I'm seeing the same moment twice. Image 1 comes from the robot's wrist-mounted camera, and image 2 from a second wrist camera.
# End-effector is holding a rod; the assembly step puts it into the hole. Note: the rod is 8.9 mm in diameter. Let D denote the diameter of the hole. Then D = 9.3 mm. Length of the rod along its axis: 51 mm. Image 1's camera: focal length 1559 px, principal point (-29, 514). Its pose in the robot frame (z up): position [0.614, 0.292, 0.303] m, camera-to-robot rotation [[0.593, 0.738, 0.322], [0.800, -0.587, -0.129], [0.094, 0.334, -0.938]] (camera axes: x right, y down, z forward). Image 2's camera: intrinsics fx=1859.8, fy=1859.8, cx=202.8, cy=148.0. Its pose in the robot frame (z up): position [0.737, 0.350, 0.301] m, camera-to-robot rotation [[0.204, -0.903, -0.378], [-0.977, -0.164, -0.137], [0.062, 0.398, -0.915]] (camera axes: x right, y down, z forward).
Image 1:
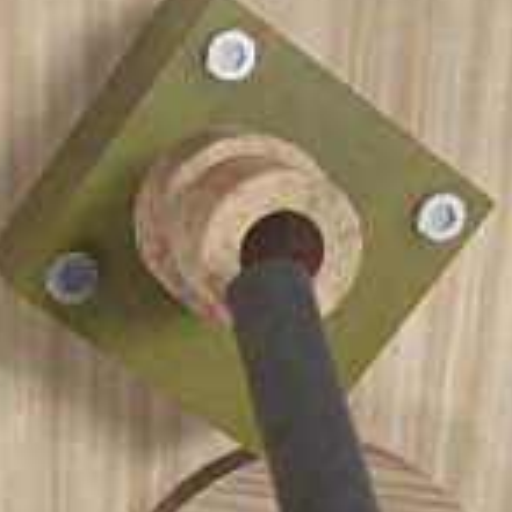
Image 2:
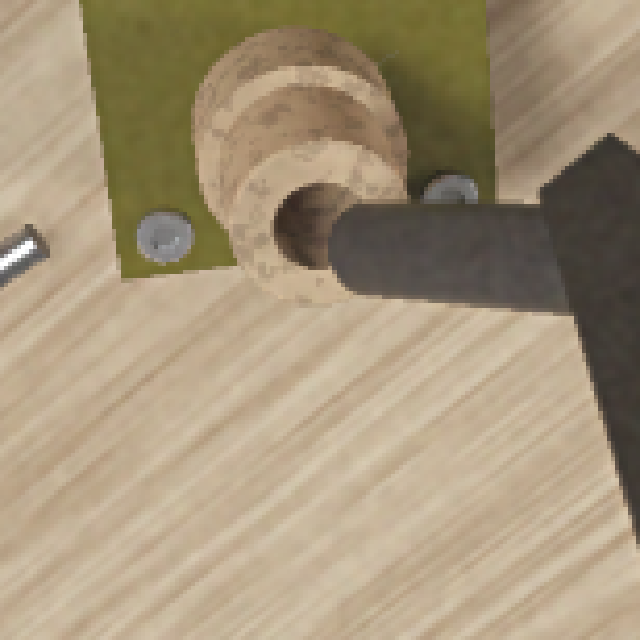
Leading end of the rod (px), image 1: (268, 289)
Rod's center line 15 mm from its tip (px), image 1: (297, 398)
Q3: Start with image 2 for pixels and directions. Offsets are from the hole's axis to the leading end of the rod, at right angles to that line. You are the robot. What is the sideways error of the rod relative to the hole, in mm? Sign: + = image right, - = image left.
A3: +3.7 mm
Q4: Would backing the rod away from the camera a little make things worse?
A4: Yes
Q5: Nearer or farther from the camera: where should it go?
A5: nearer
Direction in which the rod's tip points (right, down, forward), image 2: [-0.46, 0.02, 0.89]
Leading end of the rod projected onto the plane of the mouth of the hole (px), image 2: (361, 226)
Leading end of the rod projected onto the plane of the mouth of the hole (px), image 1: (255, 280)
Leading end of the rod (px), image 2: (369, 248)
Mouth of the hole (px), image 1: (281, 253)
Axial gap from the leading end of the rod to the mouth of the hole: 4.8 mm
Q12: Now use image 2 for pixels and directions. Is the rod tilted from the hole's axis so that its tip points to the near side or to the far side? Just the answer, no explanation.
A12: Far side
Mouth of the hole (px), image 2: (321, 226)
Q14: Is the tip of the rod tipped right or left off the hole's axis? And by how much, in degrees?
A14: 30 degrees left
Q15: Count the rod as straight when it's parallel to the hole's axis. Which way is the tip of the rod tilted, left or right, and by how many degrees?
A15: Left, 30 degrees
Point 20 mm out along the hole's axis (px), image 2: (349, 328)
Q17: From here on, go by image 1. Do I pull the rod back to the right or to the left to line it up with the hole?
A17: right
